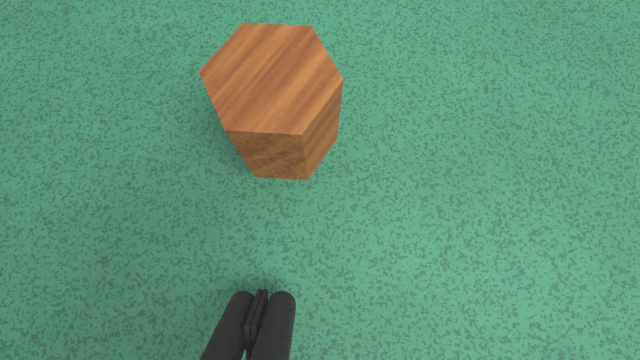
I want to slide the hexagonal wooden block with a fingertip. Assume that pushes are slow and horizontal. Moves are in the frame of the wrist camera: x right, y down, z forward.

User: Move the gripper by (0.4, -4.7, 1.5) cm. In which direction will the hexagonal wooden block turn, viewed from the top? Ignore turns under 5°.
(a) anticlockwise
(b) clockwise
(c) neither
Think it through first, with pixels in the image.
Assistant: The push goes from (263, 303) to (282, 154).
In the image, it goes mostly up.
The center of mass is at (279, 111). Projected to the push's height, it's at (283, 125).
The push's line passes through the center of mass.
Pushing up, through the center of mass, slides it with almost no turn.
Answer: c

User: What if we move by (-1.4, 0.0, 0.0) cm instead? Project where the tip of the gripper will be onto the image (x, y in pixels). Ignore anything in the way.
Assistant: (216, 303)

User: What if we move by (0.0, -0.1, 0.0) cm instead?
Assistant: (263, 299)
